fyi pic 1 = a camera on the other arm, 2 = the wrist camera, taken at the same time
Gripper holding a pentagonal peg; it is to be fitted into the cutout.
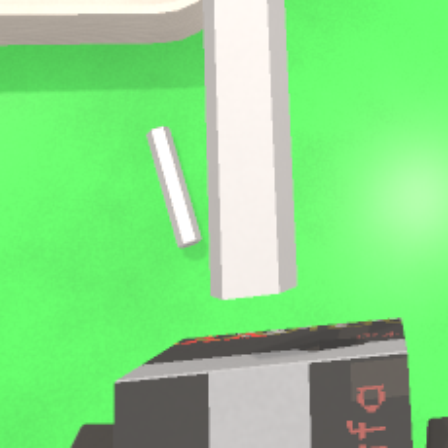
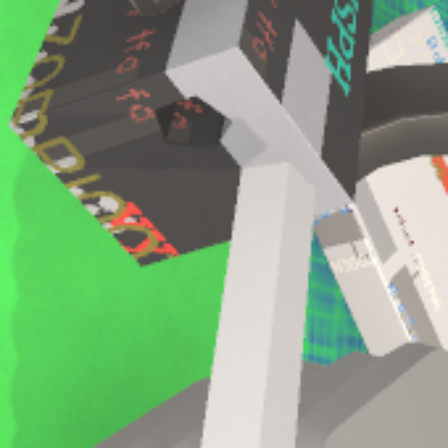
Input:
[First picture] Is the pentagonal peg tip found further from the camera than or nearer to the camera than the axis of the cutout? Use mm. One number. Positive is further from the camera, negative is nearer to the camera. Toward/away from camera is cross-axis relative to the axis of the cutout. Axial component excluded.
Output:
-7.6

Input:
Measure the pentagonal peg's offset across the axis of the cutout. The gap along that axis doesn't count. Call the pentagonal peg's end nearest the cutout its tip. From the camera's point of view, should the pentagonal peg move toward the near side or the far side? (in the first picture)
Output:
Toward the far side.

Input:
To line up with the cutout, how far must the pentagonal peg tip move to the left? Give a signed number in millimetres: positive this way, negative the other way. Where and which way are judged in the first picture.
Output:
-8.4

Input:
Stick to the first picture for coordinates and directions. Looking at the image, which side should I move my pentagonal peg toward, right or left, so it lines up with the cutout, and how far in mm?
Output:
Right, 8.4 mm

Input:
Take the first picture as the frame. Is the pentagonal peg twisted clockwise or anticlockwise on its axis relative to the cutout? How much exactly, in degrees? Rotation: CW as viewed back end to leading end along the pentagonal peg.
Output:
14° clockwise

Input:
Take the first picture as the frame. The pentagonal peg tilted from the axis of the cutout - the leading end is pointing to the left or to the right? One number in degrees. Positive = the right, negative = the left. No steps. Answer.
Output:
1

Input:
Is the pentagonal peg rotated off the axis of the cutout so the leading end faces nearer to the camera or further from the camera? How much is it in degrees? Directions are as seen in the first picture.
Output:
2° further

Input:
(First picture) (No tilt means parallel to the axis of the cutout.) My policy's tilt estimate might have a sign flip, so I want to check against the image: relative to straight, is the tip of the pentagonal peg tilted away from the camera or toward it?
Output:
The tip is tilted away from the camera.

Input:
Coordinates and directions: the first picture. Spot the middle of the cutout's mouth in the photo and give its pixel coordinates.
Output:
(330, 344)

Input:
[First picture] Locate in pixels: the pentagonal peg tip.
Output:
(253, 292)

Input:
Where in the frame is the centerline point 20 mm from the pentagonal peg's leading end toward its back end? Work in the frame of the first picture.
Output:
(247, 110)

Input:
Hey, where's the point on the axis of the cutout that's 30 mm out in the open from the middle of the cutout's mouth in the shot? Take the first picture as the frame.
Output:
(321, 92)

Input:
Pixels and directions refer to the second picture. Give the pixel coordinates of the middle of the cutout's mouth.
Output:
(192, 124)

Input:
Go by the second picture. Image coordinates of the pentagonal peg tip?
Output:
(274, 187)

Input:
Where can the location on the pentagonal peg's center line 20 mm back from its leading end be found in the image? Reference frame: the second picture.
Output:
(258, 326)

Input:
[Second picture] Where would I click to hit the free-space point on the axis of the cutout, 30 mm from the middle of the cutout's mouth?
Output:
(142, 327)

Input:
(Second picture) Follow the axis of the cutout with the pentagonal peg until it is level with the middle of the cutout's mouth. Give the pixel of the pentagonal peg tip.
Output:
(281, 144)

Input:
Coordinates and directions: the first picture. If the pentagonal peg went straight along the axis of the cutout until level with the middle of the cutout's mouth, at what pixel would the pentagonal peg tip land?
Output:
(254, 362)

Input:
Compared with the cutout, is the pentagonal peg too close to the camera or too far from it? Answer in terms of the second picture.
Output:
Too far

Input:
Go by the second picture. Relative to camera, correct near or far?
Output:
Near
